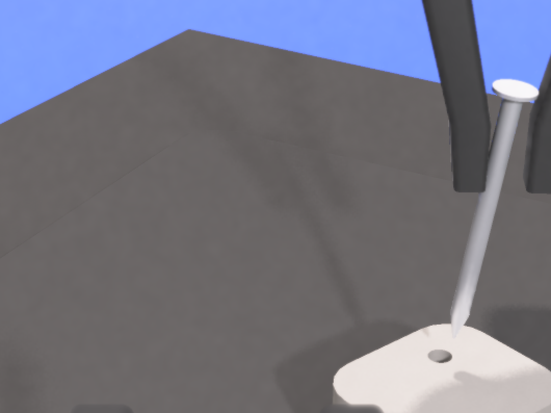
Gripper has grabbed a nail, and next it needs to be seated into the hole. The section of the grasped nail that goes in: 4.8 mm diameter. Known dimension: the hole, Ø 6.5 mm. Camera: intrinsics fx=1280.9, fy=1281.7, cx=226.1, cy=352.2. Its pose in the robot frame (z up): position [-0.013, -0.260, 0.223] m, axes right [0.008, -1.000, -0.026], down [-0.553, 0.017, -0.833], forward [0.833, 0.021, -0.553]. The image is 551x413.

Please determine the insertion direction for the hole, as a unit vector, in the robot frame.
[0.00, 0.00, -1.00]
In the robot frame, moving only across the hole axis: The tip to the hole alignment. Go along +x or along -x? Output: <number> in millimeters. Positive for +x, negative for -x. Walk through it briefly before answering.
Move right ≈ -3.1 mm, along [-0.18, -0.98, 0.00]
Move farther from the camera ≈ 6.0 mm, along [0.98, -0.18, 0.00]
x: -3.1 × -0.18 + 6.0 × 0.98 = 6.4 mm
Final answer: 6.4
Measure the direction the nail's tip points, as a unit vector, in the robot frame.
[0.01, 0.13, -0.99]
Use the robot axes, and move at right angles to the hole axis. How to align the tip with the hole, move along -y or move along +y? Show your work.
Move right ≈ -3.1 mm, along [-0.18, -0.98, 0.00]
Move farther from the camera ≈ 6.0 mm, along [0.98, -0.18, 0.00]
y: -3.1 × -0.98 + 6.0 × -0.18 = 2.0 mm
Final answer: +y
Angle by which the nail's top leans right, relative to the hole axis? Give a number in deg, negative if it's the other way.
8
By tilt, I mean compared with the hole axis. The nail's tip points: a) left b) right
a
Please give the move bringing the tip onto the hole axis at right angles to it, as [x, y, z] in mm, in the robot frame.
[6.5, 2.0, 0.0]
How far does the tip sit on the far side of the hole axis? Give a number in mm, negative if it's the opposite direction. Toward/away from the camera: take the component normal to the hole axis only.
-6.0
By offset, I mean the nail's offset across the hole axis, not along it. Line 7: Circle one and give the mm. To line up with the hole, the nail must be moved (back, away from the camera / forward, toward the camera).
Back, away from the camera, 6.0 mm
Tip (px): (453,337)
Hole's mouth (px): (440,356)
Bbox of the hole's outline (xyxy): [427, 349, 452, 362]
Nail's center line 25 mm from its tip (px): (474,253)
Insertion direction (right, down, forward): [0.03, 0.83, 0.55]
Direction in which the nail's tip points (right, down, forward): [-0.11, 0.82, 0.56]
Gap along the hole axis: 10.0 mm
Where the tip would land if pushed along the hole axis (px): (450,369)
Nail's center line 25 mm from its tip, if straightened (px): (460,253)
